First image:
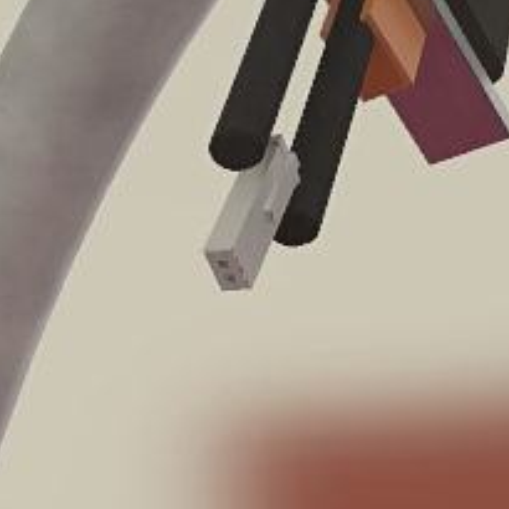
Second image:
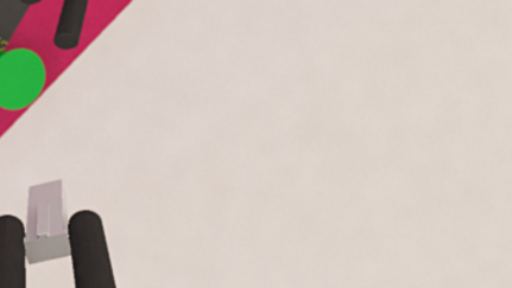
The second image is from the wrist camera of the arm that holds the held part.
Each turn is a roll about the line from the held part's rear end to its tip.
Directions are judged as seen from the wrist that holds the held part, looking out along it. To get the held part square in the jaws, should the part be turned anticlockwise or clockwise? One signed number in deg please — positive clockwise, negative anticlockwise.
12
